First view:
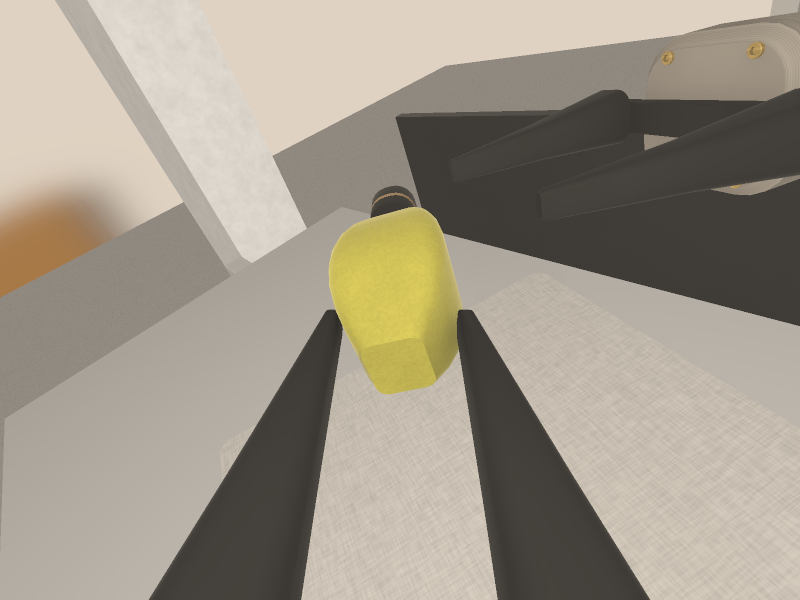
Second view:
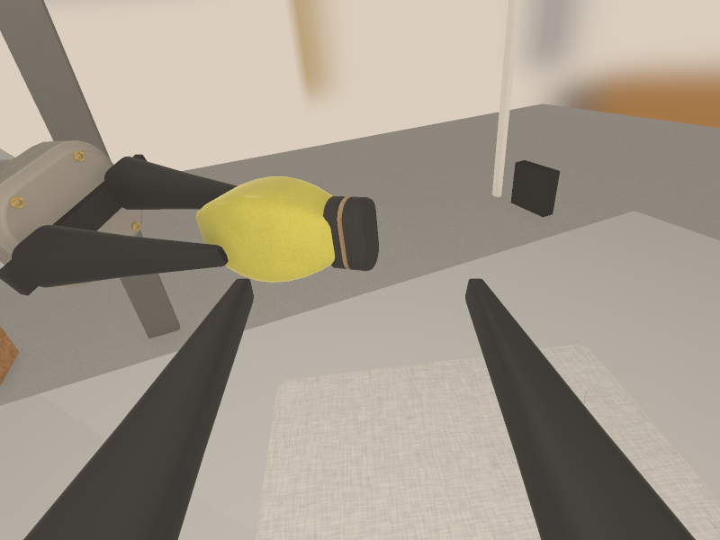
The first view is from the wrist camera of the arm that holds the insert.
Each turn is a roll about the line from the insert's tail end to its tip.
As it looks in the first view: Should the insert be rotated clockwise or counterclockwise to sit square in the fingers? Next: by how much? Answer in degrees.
Clockwise, 17°

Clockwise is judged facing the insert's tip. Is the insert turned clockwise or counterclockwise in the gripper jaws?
Clockwise

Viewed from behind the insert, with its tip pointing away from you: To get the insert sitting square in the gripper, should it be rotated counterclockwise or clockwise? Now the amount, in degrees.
Clockwise, 17°
